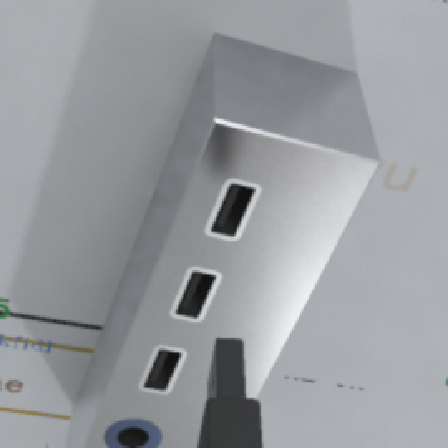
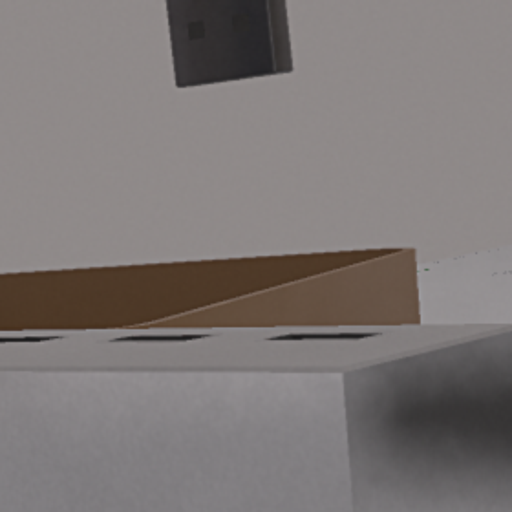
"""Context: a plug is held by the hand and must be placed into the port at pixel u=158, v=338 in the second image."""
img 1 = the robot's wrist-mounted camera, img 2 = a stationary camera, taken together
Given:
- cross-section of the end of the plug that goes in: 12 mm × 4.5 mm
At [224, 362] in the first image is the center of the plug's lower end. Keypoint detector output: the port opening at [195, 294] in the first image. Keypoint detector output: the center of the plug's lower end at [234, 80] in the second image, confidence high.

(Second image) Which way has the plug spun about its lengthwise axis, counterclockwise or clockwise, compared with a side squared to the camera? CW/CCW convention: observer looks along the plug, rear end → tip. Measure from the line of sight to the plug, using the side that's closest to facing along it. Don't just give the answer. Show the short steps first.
Across its tip, its midline runs from [184, 87] to [285, 73]
Square to the camera, that would run from [178, 88] to [291, 72]
So it's rolled about 27° clockwise
Final answer: Clockwise
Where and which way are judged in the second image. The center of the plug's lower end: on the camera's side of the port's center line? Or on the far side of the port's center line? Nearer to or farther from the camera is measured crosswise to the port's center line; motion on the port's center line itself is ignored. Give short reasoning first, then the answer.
The second image: tip at [234, 80], port at [158, 338]
The first image: tip at [224, 362], port at [195, 294]
Let g be the gap along the axis, d the offset away from the second image's camera, and s the offset to the right in the second image
s ≈ 10.6 mm
In the second image it looks 26.5 mm out along the axis: 1.0 g + 0.1 d = 26.5
In the first image it looks 5.1 mm across the axis (right is positive): -0.92 d - 0.39 s = 5.1
Solving: g = 27.5 mm, d = -10.0 mm
Final answer: Camera's side
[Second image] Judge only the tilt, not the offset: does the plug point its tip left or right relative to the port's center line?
Right
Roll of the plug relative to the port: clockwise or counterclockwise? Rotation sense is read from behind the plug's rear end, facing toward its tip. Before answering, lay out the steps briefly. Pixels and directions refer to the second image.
Across its tip, its midline runs from [184, 87] to [285, 73]
Matched to the port, that would run from [190, 86] to [279, 73]
So it's rolled about 11° counterclockwise
Final answer: Counterclockwise
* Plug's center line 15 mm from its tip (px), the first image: [227, 446]
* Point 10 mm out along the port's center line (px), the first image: [194, 335]
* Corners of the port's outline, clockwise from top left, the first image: [193, 270], [217, 275], [197, 318], [174, 313]
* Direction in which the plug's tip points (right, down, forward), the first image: [-0.08, -0.52, 0.85]
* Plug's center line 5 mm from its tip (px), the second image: [229, 32]
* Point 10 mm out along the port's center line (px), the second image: [150, 250]
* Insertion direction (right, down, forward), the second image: [0.10, 0.98, 0.16]
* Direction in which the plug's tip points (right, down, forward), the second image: [0.13, 0.98, 0.16]
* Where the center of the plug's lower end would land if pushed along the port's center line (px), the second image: [255, 338]
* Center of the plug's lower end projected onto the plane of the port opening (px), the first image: [223, 243]
